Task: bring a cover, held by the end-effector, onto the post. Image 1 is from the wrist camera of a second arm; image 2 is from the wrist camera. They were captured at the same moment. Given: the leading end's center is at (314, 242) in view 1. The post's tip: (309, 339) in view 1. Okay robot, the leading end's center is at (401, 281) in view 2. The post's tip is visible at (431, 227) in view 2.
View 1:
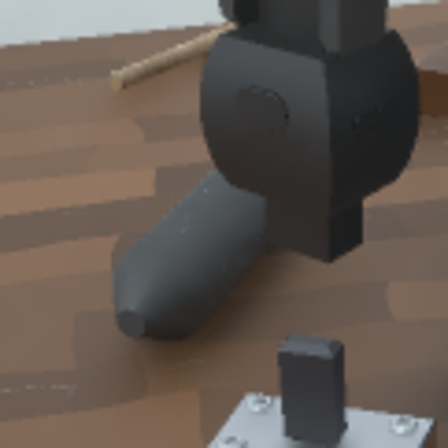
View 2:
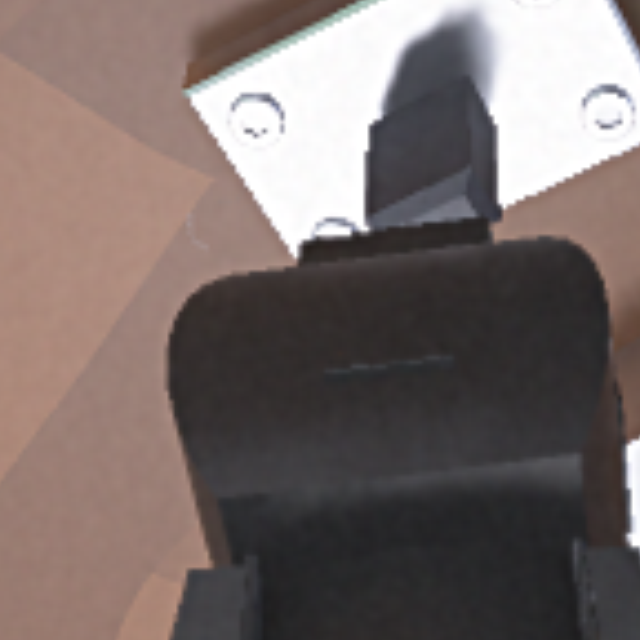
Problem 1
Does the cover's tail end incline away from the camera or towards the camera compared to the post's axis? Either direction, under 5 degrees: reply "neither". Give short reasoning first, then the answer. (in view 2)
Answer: If it were straight, the cover would be seen about 30° from end-on
It's seen about 30° from end-on
Its tail end leans 30 - 30 = 0°
=> neither

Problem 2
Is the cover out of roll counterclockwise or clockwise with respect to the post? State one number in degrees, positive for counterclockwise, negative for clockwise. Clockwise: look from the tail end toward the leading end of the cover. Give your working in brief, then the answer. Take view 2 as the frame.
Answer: Across its leading end, its midline runs from (306, 293) to (497, 269)
Matched to the post, that would run from (318, 321) to (486, 240)
So it's rolled about 21° clockwise
=> -21

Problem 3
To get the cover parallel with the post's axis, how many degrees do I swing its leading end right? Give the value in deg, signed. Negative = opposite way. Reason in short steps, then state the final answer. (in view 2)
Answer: Leading end at (401, 281)
30 mm back along its center line: (412, 491)
If it were straight, that would be at (396, 488)
The difference has a component of 16.3 px right
At about 13.8 px/mm, that's 16.3 / 13.8 = 1.2 mm
Its tail end leans asin(1.2 / 30) = 2° that way, so its leading end points left
=> 2

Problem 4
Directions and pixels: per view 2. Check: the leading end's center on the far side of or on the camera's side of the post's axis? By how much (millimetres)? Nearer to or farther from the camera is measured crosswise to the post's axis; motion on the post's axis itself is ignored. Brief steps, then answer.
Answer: View 2: leading end at (401, 281), post at (431, 227)
View 1: leading end at (314, 242), post at (309, 339)
Let g be the gap along the axis, d the offset away from view 2's camera, and s the offset to the right in view 2
s ≈ -2.6 mm
In view 2 it looks 4.5 mm out along the axis: 0.47 g + 0.88 d + 0.01 s = 4.5
In view 1 it looks 18.4 mm out along the axis: 0.88 g - 0.3 d - 0.38 s = 18.4
Solving: g = 18.2 mm, d = -4.6 mm
=> 4.6 mm to the camera's side

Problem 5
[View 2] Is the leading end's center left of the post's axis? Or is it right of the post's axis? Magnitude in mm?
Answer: 2.6 mm left

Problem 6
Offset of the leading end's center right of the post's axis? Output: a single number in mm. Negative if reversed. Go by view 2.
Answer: -2.6
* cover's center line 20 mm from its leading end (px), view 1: (311, 145)
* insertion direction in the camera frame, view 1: [0.07, 0.85, 0.53]
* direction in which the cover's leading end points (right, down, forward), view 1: [0.06, 0.83, 0.56]
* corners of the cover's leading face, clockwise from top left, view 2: (295, 237), (490, 213), (504, 323), (316, 347)
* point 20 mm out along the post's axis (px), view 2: (431, 340)
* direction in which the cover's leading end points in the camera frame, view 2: [-0.09, -0.62, 0.78]
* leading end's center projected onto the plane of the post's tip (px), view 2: (404, 180)
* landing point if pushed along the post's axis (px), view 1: (319, 327)
